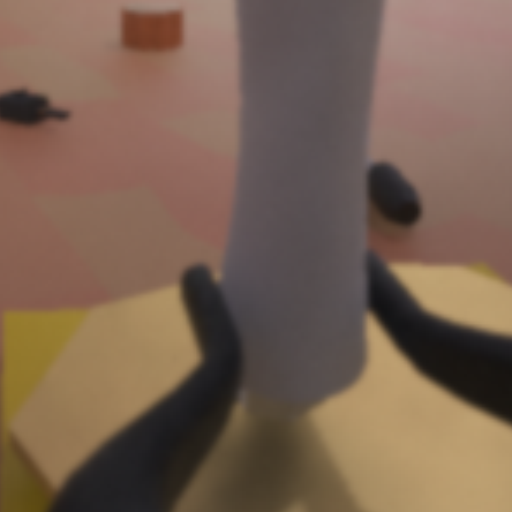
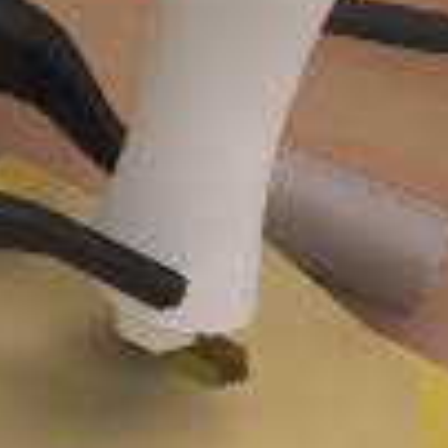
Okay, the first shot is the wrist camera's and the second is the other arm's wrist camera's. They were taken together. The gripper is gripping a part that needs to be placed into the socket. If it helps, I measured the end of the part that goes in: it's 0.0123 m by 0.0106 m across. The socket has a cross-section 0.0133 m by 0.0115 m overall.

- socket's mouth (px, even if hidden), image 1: [247, 380]
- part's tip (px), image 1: [279, 395]
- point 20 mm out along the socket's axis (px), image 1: [258, 253]
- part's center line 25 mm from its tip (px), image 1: [297, 226]
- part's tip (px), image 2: [154, 326]
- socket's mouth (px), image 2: [206, 357]
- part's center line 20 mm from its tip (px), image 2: [183, 211]
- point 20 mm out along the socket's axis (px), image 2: [242, 246]
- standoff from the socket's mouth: 2 mm
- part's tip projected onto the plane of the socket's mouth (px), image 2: [150, 338]
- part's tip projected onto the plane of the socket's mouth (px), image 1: [277, 410]
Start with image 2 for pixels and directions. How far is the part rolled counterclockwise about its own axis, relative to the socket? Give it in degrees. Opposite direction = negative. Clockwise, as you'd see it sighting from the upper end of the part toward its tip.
-1
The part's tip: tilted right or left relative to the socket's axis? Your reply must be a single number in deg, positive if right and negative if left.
1
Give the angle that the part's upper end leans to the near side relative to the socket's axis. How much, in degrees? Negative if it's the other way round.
-1
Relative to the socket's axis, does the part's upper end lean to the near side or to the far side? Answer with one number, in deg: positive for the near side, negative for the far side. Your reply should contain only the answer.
-1
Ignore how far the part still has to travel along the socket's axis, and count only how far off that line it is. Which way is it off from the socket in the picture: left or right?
Left
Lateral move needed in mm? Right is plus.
8 mm
